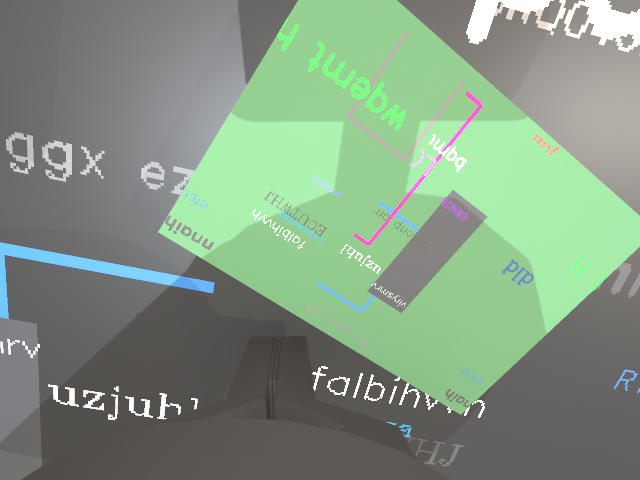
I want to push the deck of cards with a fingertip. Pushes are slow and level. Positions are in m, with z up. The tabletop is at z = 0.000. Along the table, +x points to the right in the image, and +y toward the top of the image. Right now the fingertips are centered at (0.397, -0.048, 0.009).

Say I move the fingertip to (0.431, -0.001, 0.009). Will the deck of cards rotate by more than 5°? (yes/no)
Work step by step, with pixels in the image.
The push goes from (279, 366) to (403, 213).
In the image, it goes mostly up.
The center of mass is at (401, 219).
The push's line passes through the center of mass.
Pushing up, through the center of mass, slides it with almost no turn.
Answer: no
